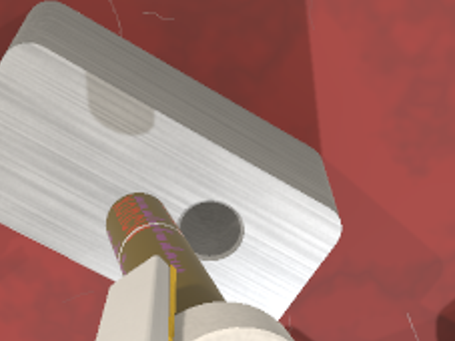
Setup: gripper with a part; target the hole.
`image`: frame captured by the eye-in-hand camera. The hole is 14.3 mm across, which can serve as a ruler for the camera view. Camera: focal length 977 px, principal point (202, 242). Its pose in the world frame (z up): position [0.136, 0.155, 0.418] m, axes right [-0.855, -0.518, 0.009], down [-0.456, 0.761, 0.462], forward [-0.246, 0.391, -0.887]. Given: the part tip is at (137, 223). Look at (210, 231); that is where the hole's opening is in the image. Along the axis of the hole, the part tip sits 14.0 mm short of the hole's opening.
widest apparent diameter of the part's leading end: 64 px
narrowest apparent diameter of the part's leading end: 61 px
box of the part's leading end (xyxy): [105, 192, 169, 254]
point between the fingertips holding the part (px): (200, 339)
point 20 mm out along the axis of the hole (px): (211, 273)
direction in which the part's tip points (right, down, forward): [-0.20, -0.28, 0.94]
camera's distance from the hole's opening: 22.8 cm
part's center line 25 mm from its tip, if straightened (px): (131, 281)
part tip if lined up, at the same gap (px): (211, 259)
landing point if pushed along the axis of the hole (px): (140, 196)
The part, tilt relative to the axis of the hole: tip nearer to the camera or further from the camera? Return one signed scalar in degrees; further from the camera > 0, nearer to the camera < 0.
11.4
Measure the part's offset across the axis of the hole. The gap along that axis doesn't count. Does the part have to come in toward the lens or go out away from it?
out
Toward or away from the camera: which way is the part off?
Toward the camera
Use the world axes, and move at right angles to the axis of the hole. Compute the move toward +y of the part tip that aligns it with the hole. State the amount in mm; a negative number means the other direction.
-0.6
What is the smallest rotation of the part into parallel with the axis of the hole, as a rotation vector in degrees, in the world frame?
[-15, 4, 0]
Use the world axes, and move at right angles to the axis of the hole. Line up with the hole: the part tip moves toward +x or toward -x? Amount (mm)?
-x, 18.2 mm
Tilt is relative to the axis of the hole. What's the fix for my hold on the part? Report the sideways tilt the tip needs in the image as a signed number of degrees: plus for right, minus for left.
10.3°
